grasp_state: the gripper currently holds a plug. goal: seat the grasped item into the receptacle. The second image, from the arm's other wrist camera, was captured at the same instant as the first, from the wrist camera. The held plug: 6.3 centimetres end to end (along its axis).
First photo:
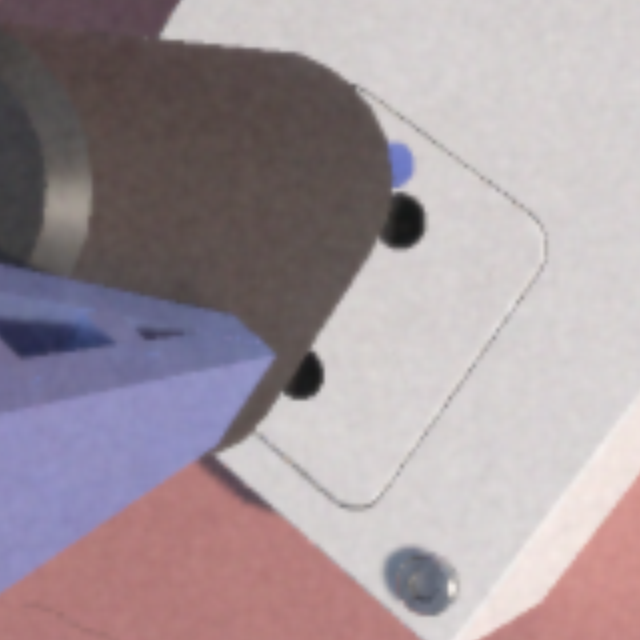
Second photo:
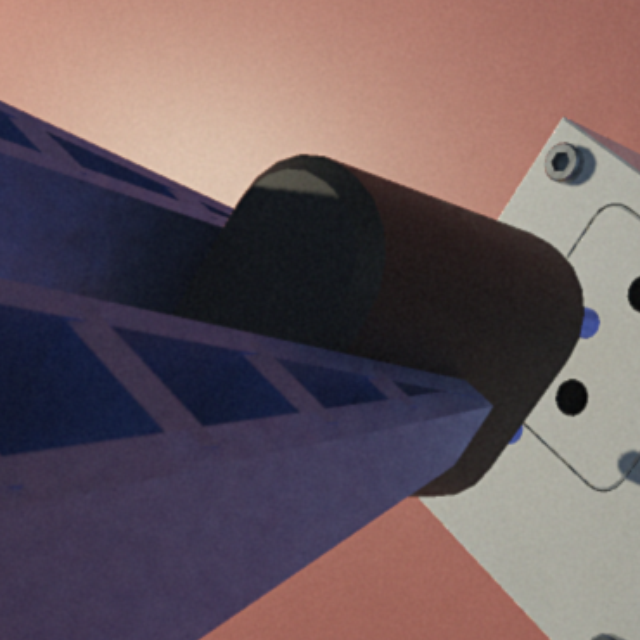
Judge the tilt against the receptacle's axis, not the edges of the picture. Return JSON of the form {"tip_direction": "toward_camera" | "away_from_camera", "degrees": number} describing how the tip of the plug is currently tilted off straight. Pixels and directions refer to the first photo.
{"tip_direction": "toward_camera", "degrees": 2.6}
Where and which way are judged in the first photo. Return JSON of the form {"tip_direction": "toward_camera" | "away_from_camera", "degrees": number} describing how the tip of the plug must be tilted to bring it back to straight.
{"tip_direction": "away_from_camera", "degrees": 2.6}
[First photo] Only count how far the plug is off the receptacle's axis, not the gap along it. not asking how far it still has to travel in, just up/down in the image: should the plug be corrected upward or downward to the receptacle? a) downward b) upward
a
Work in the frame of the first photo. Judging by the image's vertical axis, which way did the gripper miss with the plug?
Up
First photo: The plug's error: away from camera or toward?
Toward the camera.
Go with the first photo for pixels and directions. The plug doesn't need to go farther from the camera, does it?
Yes, it does.
